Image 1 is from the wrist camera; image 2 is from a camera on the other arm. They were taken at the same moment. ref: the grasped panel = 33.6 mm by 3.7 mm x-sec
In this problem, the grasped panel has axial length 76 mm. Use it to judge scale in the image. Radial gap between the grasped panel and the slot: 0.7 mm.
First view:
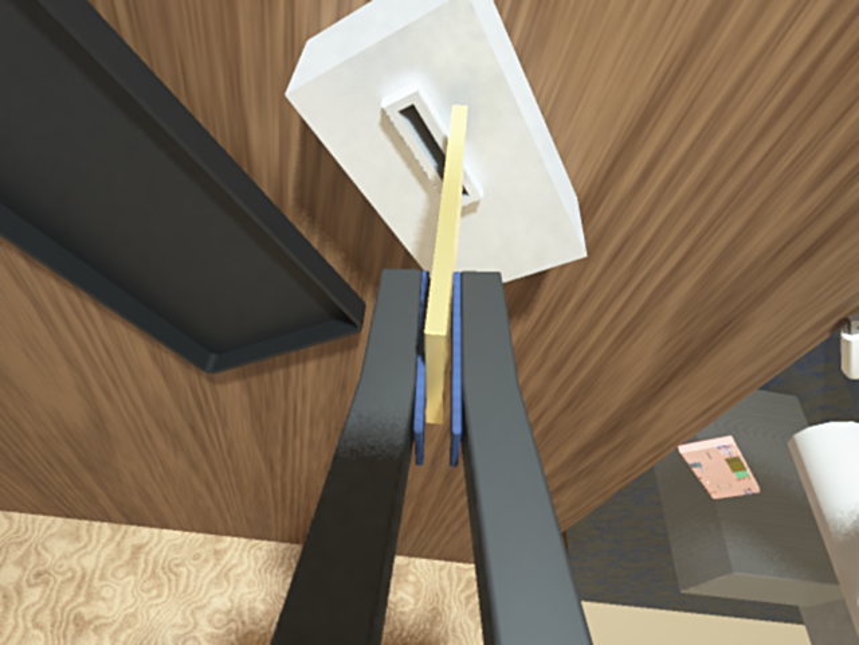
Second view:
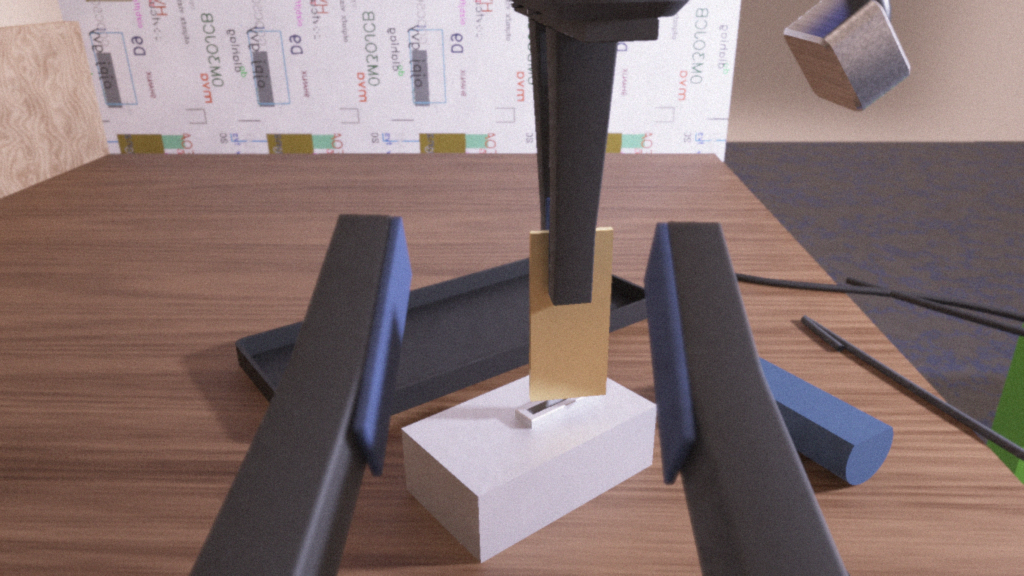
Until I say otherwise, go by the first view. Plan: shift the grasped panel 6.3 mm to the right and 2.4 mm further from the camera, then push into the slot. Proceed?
Not yet. That move goes the wrong way. Tilt the grasped panel's back end 2 degrees to the right, pivoting on its leading end. Turn it 29 degrees anticlockwise, as seen from its back end. Shift the grasped panel 6.3 mm to the left and 2.4 mm further from the camera. Then guide it straight in.
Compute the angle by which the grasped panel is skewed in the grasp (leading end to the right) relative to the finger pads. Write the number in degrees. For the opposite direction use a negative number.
4
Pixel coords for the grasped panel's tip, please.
[457, 160]
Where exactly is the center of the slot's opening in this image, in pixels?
[435, 156]
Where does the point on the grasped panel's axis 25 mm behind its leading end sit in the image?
[451, 217]
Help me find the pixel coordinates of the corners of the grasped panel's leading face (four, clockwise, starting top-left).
[452, 105], [467, 105], [461, 206], [449, 206]
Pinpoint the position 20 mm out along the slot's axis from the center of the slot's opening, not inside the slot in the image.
[432, 200]
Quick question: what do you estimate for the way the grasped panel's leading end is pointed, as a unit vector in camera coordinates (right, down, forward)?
[0.09, -0.78, 0.62]
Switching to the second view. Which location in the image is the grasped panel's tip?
[567, 396]
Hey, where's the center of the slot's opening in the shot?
[559, 398]
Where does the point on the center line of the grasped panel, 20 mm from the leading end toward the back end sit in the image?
[568, 355]
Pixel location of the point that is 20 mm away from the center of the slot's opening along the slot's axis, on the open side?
[560, 359]
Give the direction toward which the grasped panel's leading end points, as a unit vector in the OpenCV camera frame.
[0.01, 0.93, 0.36]
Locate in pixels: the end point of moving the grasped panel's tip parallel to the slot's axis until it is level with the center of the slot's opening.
[567, 405]
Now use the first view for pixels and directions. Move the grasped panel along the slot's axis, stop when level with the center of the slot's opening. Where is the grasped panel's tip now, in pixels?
[457, 150]
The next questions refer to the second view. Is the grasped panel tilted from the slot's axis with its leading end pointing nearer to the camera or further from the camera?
nearer
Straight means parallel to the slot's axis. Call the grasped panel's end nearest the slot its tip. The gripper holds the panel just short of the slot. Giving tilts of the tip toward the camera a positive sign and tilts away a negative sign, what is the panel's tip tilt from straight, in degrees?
+2°
